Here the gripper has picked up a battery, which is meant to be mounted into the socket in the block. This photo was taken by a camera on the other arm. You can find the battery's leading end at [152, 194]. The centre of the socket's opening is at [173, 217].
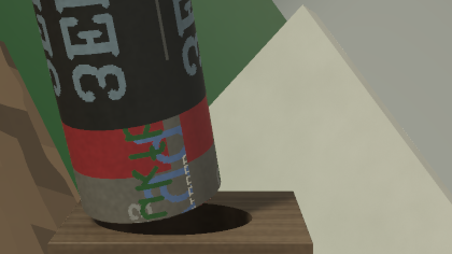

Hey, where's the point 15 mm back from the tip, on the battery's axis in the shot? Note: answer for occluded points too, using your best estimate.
[132, 97]

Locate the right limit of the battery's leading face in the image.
[221, 183]

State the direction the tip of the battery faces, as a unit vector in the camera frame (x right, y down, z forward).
[0.15, 0.86, 0.49]

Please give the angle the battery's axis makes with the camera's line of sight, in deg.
68

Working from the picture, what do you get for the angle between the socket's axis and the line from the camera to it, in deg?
78

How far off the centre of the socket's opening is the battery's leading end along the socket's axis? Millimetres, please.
4 mm

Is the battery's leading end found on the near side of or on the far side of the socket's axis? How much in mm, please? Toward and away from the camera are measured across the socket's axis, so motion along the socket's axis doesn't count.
0 mm

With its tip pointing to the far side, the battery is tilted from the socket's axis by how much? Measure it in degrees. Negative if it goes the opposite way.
12

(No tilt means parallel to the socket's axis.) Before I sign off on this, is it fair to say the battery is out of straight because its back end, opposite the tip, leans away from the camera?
No

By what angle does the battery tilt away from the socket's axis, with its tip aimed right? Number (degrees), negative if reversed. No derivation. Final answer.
9

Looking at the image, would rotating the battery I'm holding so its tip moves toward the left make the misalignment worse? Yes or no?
No
